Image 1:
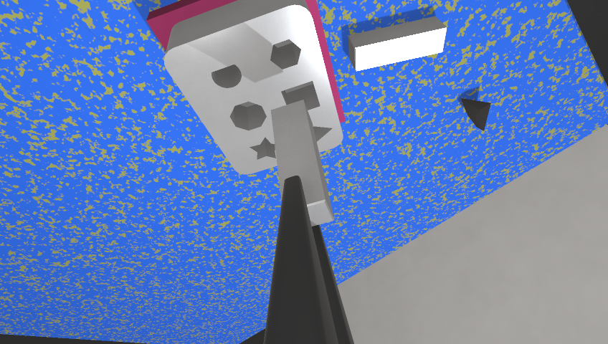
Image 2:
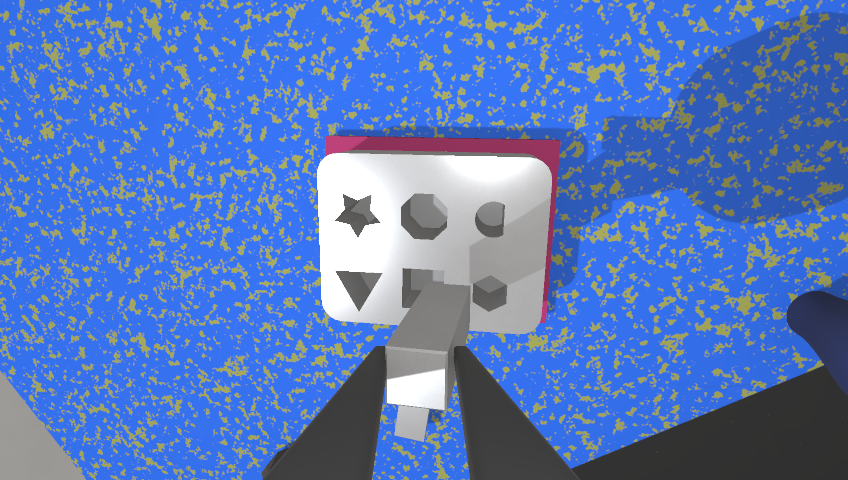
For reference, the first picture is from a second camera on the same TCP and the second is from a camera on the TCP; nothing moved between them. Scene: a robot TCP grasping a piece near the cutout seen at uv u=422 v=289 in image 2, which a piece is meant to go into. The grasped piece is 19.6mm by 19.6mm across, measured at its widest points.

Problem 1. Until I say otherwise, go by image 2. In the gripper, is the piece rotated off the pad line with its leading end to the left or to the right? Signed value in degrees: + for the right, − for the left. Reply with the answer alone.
12
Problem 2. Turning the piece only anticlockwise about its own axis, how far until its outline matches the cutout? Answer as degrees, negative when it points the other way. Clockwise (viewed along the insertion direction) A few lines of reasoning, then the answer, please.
Across its leading end, its midline runs from [428, 303] to [468, 306]
Matched to the cutout, that would run from [428, 302] to [468, 306]
So it's rolled about 1° anticlockwise
Answer: -1
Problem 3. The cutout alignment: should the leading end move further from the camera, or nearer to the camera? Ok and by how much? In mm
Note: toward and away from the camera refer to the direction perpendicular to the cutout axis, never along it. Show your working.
Image 2: leading end at [448, 304], cutout at [422, 289]
Image 1: leading end at [292, 116], cutout at [301, 99]
Let g be the gap along the axis, d the offset away from image 2's camera, and s the offset to the right in image 2
s ≈ 14.2 mm
In image 2 it looks 1.8 mm out along the axis: 0.36 g + 0.93 d - 0.07 s = 1.8
In image 1 it looks 8.1 mm out along the axis: 0.59 g + 0.16 d - 0.79 s = 8.1
Solving: g = 35.7 mm, d = -10.8 mm
Answer: Further, 10.8 mm
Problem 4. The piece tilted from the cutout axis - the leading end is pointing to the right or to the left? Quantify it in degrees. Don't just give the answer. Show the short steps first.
Leading end at [448, 304]
50 mm back along its center line: [427, 352]
If it were straight, that would be at [436, 358]
The difference has a component of 10.0 px to the left
At about 2.91 px/mm, that's 10.0 / 2.91 = 3.4 mm
Its rear end leans asin(3.4 / 50) = 4° that way, so its leading end points to the right
Answer: Right, 4°
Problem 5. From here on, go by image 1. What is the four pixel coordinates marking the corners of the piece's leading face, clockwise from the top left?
[272, 109], [302, 99], [310, 121], [282, 130]
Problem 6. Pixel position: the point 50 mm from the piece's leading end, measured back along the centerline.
[304, 184]
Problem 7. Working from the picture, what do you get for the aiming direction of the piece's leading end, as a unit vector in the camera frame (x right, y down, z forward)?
[-0.14, -0.77, 0.62]
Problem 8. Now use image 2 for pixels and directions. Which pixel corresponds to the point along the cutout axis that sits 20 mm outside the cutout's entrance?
[417, 303]
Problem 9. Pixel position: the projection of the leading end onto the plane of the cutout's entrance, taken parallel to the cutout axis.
[454, 279]
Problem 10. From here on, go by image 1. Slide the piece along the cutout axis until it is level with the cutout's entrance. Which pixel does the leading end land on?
[284, 82]
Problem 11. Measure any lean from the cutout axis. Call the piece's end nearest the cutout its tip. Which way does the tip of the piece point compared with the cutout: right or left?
Right
